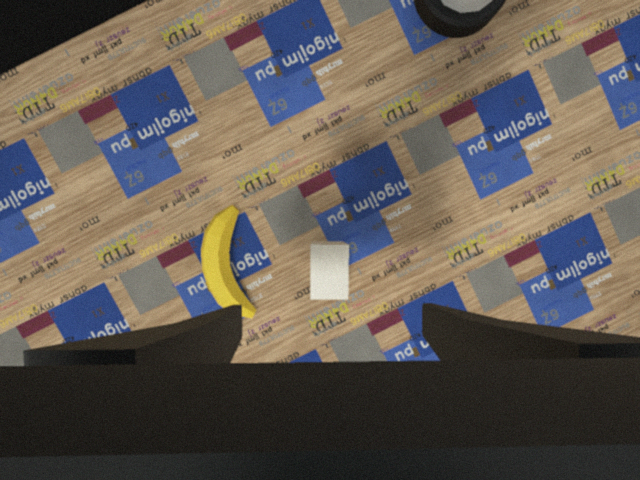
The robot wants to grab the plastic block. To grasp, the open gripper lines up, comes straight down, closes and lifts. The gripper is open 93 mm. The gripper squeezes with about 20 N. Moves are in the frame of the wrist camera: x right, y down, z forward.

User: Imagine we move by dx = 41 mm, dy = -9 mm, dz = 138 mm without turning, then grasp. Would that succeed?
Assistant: No

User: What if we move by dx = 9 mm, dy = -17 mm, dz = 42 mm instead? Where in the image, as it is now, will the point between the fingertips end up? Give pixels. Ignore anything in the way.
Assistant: (344, 277)

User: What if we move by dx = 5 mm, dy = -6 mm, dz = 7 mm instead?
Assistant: (340, 305)

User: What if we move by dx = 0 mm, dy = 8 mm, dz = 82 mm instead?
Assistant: (328, 301)

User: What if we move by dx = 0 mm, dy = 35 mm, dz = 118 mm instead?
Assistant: (327, 322)

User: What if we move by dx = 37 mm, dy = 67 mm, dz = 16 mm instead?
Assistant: (396, 429)

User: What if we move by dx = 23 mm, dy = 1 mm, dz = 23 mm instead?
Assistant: (369, 310)

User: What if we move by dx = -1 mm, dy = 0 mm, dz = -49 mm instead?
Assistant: (336, 358)
